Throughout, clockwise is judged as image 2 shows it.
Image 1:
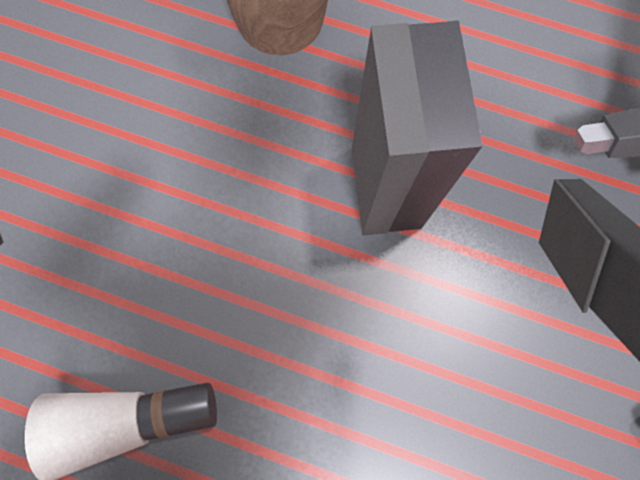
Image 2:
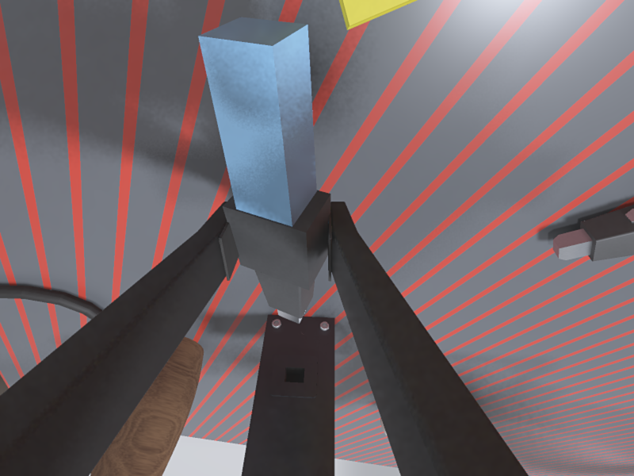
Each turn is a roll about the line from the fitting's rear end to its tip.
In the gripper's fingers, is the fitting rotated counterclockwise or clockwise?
Clockwise

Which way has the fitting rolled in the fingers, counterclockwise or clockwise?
Clockwise
